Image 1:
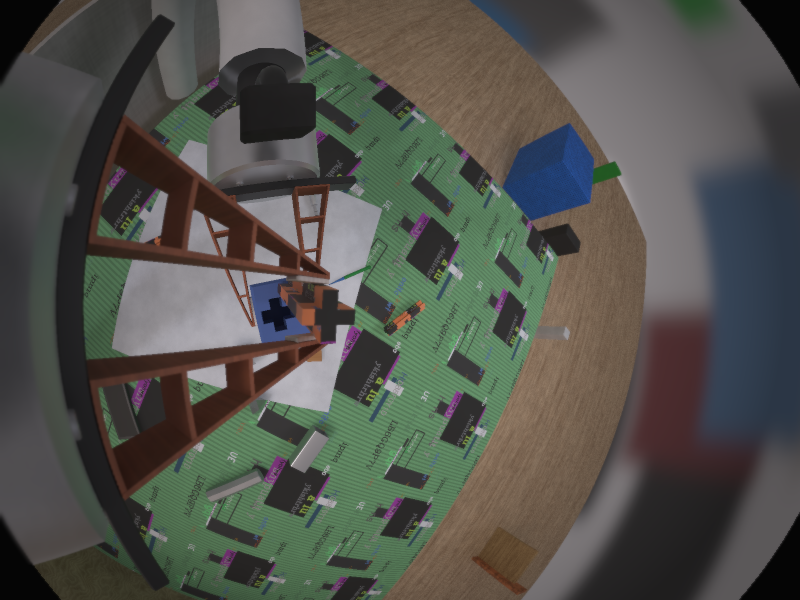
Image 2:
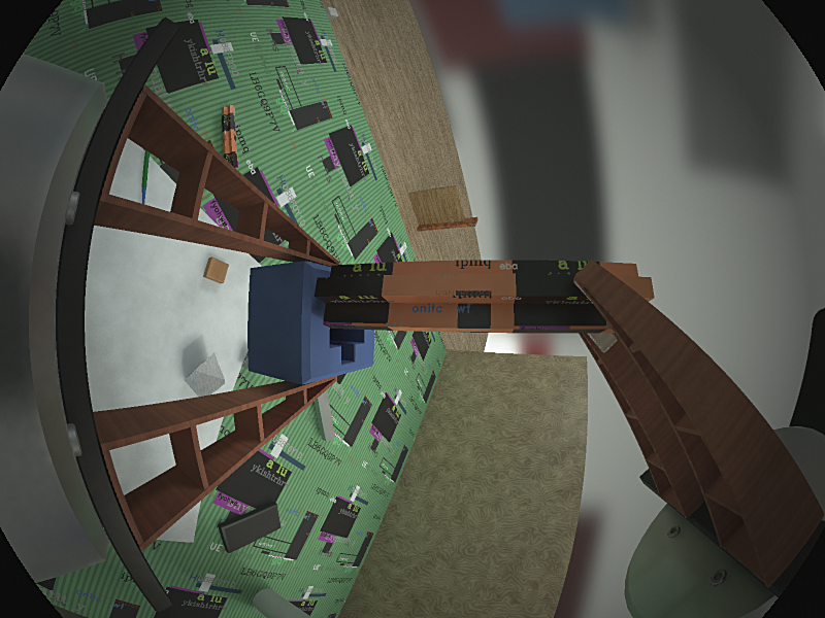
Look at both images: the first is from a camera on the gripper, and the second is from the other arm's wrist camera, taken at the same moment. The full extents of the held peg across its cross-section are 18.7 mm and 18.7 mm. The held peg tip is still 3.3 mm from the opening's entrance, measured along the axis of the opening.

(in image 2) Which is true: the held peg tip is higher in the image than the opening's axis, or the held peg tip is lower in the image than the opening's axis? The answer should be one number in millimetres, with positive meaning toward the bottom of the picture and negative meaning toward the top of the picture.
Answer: -11.9

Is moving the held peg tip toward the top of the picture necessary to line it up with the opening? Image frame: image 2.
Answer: no
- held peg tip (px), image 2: [331, 296]
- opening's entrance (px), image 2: [348, 333]

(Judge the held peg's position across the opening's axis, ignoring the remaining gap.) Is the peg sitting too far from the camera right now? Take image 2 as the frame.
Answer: No

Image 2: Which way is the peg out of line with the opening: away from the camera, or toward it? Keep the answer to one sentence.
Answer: It is out of line toward the camera.
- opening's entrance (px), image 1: [278, 314]
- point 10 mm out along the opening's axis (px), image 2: [372, 335]

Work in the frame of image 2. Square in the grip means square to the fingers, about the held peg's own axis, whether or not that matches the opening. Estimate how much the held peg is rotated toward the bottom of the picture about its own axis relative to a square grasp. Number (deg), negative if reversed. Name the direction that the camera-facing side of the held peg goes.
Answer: 0
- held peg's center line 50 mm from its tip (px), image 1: [306, 299]
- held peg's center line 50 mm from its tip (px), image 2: [500, 296]

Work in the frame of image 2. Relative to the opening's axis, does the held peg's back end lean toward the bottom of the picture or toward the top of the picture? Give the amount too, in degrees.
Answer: up, 1°

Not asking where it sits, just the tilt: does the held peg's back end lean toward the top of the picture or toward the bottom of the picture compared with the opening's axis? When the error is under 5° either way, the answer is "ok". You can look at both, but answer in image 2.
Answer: ok

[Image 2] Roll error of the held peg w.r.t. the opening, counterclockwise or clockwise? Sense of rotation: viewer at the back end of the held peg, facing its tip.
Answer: clockwise

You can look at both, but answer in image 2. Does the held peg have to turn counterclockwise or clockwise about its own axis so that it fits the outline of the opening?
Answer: counterclockwise
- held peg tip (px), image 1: [291, 288]

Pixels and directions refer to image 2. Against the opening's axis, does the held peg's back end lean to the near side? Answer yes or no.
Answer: no

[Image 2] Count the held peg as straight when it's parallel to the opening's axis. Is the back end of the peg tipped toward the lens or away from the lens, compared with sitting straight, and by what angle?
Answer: Away from the lens, 8°
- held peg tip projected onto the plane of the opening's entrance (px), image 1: [291, 288]
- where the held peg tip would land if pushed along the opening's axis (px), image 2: [323, 296]
